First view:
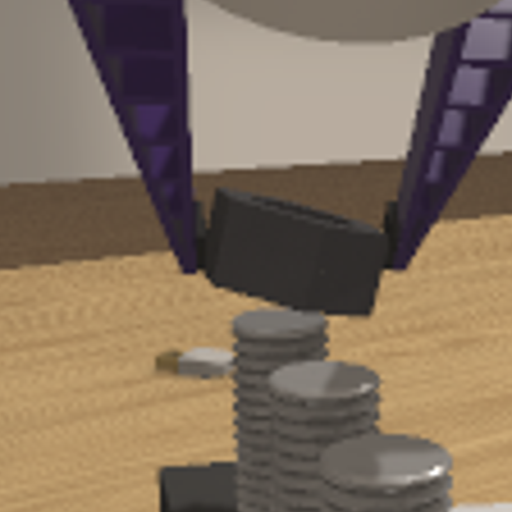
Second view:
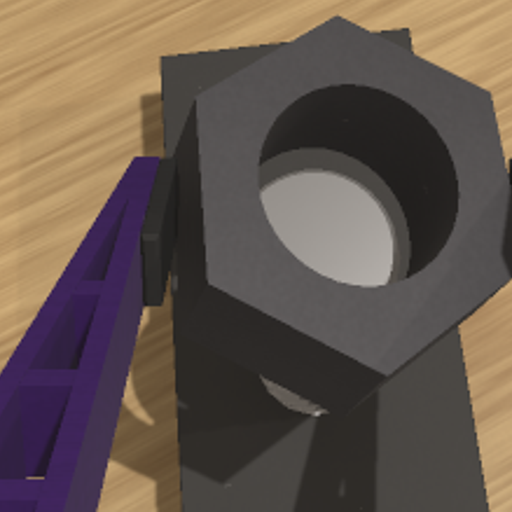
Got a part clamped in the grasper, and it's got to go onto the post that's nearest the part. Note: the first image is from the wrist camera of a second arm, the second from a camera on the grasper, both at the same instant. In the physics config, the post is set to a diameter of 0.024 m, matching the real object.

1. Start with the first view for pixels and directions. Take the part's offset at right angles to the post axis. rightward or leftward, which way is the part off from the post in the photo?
rightward
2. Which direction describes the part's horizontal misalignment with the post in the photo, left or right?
Right
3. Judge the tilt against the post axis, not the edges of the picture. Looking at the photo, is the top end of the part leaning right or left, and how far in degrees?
Right, 14°
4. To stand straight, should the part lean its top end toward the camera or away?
toward
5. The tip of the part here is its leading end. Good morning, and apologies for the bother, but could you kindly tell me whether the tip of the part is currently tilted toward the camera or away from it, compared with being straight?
Toward
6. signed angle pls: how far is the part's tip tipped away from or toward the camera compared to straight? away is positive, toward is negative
-5°
